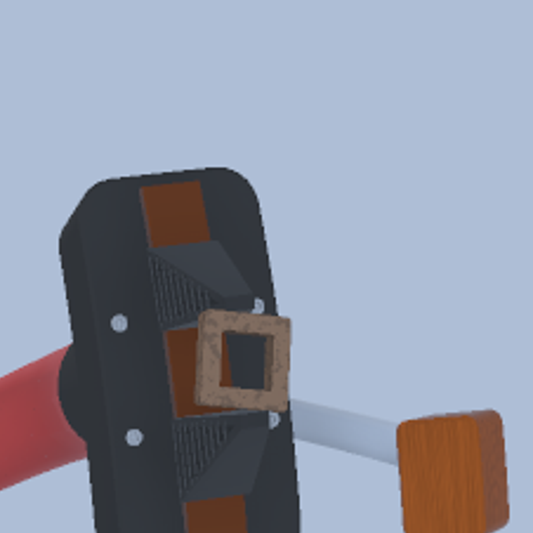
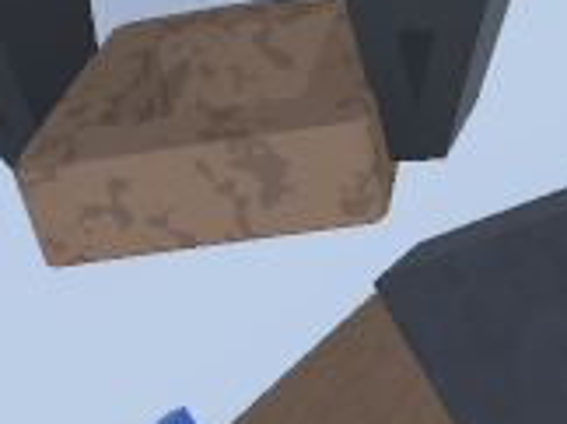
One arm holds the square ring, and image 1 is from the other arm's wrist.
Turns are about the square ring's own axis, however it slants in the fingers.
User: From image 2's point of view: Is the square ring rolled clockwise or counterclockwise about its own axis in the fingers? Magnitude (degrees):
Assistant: Counterclockwise, 11.6°
